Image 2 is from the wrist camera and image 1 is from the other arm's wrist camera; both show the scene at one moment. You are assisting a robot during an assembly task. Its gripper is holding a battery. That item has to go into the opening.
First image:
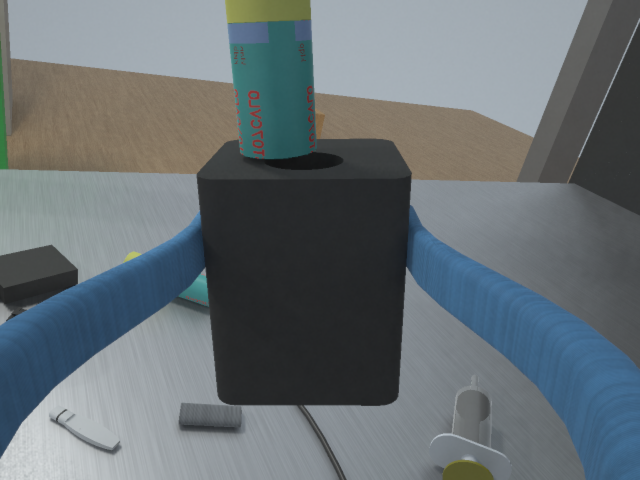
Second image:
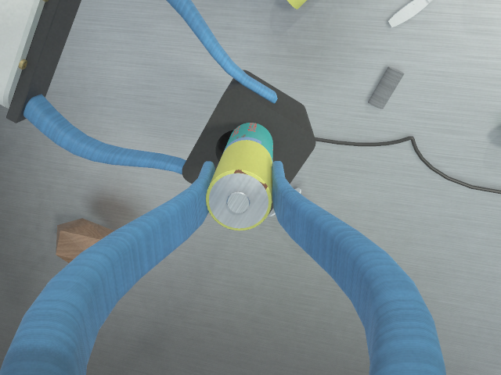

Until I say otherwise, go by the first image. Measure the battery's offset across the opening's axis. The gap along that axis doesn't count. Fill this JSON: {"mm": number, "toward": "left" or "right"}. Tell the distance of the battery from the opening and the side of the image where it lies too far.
{"mm": 6.8, "toward": "left"}
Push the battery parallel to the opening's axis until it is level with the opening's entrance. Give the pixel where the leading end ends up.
[279, 157]
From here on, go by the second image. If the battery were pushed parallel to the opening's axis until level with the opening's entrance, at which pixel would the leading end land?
[251, 143]
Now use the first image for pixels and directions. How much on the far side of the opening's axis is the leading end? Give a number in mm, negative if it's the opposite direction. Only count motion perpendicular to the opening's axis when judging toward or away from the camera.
+4.0
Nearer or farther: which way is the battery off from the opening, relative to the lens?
Farther
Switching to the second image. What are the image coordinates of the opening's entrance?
[237, 151]
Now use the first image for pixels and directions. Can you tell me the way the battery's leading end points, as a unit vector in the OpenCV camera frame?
[0.04, 0.92, 0.39]
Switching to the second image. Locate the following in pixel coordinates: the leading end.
[250, 144]
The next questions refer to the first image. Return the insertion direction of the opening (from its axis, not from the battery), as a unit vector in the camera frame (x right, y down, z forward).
[0.01, 0.93, 0.37]
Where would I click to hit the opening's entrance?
[303, 160]
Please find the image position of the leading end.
[278, 150]
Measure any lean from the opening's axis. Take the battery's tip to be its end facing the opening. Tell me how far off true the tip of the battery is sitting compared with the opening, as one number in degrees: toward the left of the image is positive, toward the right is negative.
-2°
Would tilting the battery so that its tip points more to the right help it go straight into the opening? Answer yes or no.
no
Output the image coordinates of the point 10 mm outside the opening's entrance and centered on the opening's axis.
[303, 122]
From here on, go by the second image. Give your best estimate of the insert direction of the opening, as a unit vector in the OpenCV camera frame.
[0.05, -0.40, 0.92]
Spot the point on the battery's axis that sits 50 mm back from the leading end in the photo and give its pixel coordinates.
[243, 180]
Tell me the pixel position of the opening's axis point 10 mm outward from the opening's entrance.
[235, 158]
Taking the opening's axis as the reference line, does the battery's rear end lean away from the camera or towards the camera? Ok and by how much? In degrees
towards, 2°
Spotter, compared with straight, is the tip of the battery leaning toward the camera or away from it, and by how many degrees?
Away from the camera, 2°
